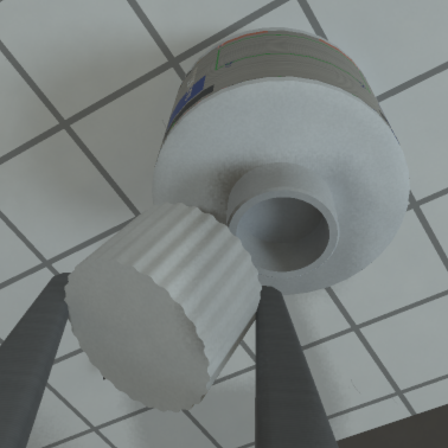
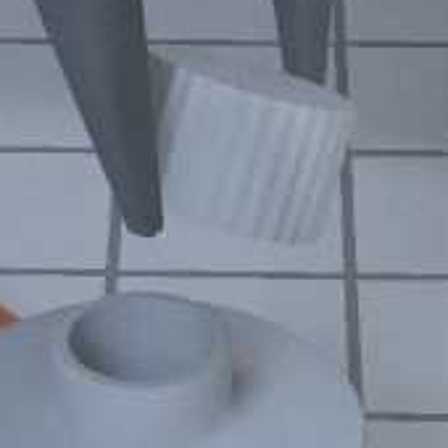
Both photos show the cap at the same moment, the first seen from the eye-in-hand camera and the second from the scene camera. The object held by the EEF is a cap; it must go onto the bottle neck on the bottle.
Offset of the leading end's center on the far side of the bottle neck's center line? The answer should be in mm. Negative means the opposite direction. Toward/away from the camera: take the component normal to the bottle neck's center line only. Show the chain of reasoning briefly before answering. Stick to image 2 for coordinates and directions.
Image 2: leading end at (213, 208), bottle neck at (141, 339)
Image 1: leading end at (192, 271), bottle neck at (282, 235)
Let g be the gap along the axis, d the offset away from image 2's camera, and s the offset to the right in image 2
s ≈ 12.6 mm
In image 2 it looks 23.1 mm out along the axis: 0.82 g + 0.57 d - 0.01 s = 23.1
In image 1 it looks -23.5 mm across the axis (right is positive): -0.9 d - 0.44 s = -23.5
Solving: g = 14.5 mm, d = 20.0 mm
Final answer: 20.0
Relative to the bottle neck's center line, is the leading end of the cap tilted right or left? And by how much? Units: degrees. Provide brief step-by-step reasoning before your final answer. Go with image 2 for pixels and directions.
Leading end at (213, 208)
20 mm back along its center line: (245, 101)
If it were straight, that would be at (213, 110)
The difference has a component of 32.3 px right
At about 5.73 px/mm, that's 32.3 / 5.73 = 5.6 mm
Its rear end leans asin(5.6 / 20) = 16° that way, so its leading end points left
Final answer: Left, 16 deg
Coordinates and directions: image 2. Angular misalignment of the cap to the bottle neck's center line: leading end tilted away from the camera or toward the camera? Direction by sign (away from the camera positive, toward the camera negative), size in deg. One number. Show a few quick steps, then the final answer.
If it were straight, the cap would be seen about 58° from end-on
It's seen about 80° from end-on
Its rear end leans 80 - 58 = 22° away from the camera, so its leading end points toward the camera
Final answer: -22
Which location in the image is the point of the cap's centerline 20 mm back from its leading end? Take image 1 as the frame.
(144, 323)
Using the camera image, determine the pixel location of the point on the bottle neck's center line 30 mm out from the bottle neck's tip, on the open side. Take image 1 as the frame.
(289, 322)
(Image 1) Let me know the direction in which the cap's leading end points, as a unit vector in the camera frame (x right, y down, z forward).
[0.47, -0.32, 0.82]
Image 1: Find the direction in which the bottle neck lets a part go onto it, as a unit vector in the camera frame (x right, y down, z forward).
[0.03, -0.42, 0.91]
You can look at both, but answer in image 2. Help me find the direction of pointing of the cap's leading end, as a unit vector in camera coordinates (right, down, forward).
[-0.27, 0.94, 0.20]
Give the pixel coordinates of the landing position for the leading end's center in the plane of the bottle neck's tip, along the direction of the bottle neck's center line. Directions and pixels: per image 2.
(212, 276)
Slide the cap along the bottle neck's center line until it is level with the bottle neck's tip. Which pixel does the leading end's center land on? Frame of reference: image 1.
(197, 234)
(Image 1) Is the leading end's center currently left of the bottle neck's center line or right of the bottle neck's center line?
Left
